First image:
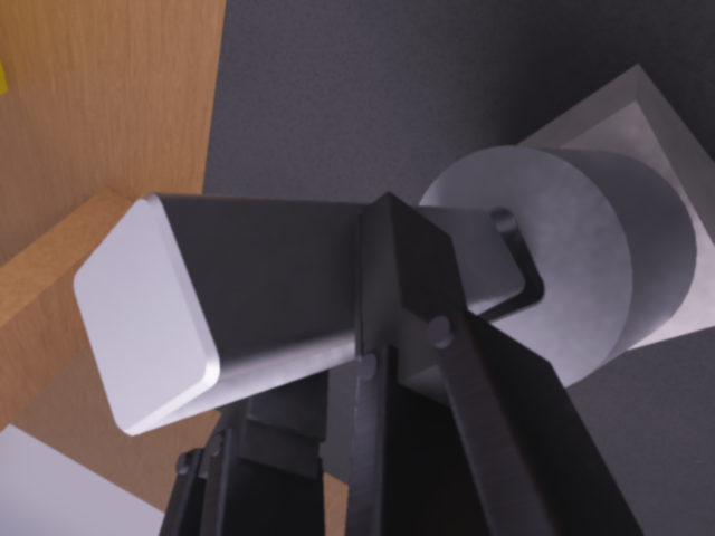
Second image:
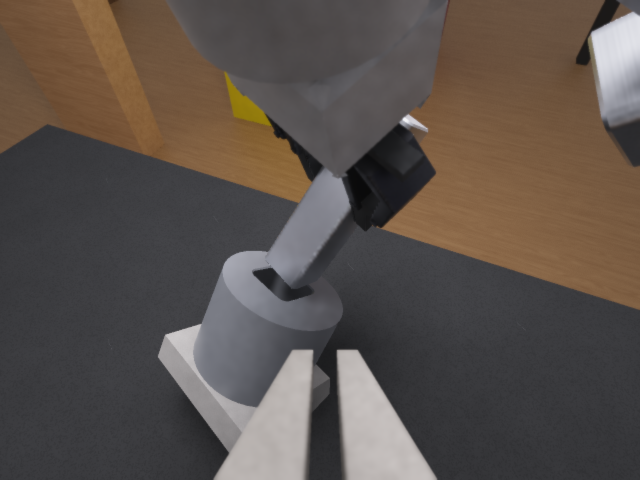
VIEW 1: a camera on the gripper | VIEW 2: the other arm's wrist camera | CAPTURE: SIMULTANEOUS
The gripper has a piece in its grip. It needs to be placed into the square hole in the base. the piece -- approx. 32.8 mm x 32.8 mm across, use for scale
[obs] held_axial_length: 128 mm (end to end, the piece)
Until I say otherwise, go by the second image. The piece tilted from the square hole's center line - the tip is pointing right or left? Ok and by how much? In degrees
left, 8°
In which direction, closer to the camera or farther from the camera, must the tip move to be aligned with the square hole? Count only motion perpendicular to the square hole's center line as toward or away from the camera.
closer
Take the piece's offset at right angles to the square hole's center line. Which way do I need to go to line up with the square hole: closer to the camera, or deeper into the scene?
Closer to the camera.
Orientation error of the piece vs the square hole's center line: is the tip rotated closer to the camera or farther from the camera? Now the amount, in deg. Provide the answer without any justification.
farther, 6°
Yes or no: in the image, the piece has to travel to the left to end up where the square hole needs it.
Yes
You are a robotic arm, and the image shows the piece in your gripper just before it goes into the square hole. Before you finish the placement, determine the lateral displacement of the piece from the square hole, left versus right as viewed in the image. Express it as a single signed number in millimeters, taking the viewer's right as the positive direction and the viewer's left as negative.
+1 mm
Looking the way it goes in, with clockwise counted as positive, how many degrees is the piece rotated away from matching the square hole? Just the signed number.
-4
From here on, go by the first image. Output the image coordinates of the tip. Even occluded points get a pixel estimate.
(468, 267)
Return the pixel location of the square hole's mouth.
(486, 269)
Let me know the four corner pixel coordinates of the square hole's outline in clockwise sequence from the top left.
(434, 245), (505, 203), (548, 297), (469, 329)
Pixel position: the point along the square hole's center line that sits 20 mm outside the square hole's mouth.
(454, 277)
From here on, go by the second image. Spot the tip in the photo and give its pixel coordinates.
(291, 269)
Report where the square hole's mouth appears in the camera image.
(283, 281)
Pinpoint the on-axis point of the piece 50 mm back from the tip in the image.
(328, 216)
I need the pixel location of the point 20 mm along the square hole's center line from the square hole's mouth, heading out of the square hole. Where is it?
(294, 258)
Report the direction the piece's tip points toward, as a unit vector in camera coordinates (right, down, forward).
[-0.52, 0.73, 0.44]
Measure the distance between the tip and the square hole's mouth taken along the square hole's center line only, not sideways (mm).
10 mm
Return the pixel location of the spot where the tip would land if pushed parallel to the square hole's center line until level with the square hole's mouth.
(286, 281)
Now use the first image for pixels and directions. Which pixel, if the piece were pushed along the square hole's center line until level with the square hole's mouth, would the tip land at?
(484, 263)
